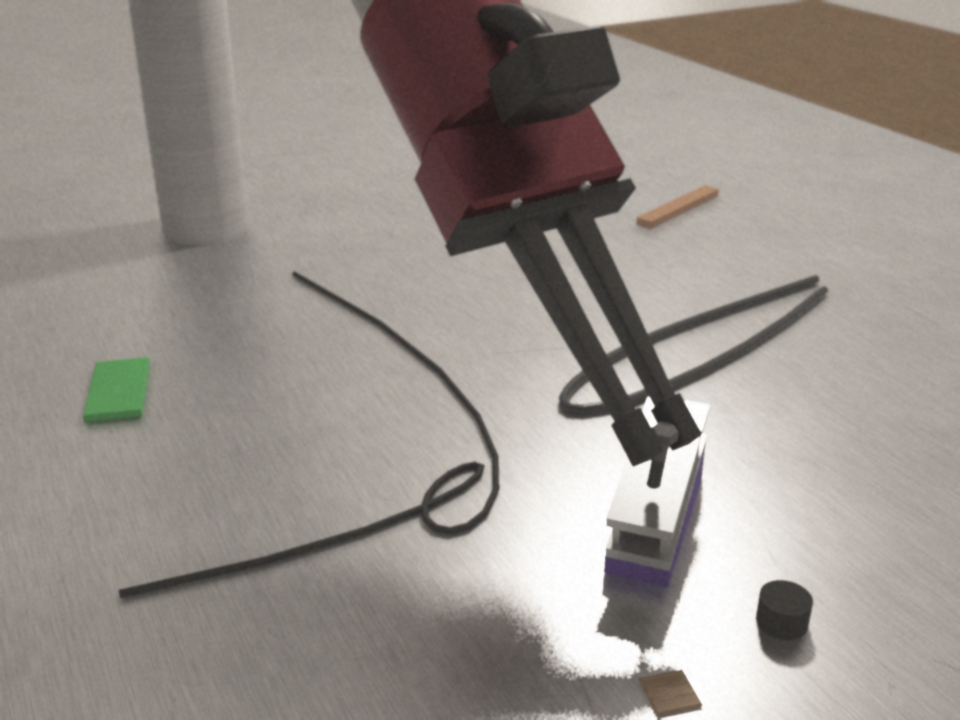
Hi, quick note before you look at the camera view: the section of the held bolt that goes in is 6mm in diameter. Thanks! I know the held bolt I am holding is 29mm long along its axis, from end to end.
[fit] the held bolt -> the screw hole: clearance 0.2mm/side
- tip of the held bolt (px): [653, 484]
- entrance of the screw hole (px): [653, 483]
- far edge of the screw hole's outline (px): [653, 478]
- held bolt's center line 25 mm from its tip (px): [663, 437]
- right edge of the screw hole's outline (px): [661, 484]
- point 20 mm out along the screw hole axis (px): [655, 448]
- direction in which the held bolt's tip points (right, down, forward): [-0.06, 0.80, 0.60]
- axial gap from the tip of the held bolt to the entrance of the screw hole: 5.0 mm
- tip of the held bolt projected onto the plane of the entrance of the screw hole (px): [653, 493]
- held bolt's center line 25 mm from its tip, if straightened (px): [656, 438]

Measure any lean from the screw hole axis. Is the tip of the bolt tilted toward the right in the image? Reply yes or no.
no

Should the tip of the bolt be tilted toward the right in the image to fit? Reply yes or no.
yes

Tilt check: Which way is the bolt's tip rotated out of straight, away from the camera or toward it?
The tip is rotated 3° toward the camera.

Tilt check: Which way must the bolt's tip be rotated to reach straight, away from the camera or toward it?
The tip must be rotated 3° away from the camera.

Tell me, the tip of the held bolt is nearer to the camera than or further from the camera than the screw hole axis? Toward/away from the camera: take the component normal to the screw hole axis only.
nearer

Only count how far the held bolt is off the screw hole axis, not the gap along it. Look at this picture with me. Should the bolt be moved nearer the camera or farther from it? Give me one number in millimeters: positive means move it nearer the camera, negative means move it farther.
-5.3 mm

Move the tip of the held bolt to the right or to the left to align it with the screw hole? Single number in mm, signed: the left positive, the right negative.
0.0
